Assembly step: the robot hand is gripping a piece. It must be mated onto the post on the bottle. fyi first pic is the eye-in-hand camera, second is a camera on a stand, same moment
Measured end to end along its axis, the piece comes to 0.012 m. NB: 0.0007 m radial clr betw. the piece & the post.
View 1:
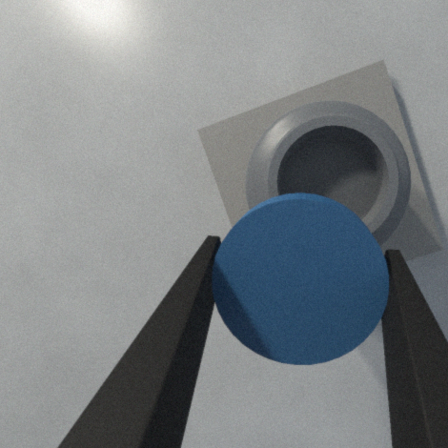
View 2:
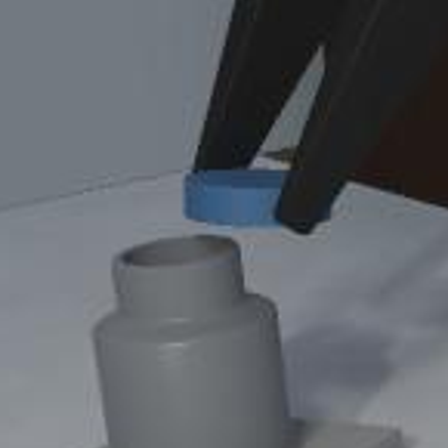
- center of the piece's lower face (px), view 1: (299, 272)
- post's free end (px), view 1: (332, 182)
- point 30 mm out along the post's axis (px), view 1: (343, 175)
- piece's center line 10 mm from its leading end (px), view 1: (298, 284)
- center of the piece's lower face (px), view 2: (257, 216)
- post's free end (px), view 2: (174, 251)
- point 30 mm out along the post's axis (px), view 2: (161, 158)
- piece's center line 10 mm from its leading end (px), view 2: (258, 184)
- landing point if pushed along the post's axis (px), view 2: (260, 234)
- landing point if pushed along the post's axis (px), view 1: (299, 268)

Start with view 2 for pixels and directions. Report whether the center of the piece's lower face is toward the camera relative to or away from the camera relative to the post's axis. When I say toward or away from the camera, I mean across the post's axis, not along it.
away

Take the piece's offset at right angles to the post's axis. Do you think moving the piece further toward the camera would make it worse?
No

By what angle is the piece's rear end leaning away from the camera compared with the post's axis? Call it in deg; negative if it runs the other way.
4

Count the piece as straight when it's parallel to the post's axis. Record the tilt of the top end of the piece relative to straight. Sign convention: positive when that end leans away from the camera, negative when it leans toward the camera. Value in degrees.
4°

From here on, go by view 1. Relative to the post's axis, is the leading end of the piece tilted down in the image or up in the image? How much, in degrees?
up, 9 degrees

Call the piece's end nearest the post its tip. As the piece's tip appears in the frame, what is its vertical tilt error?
Tip tilted up
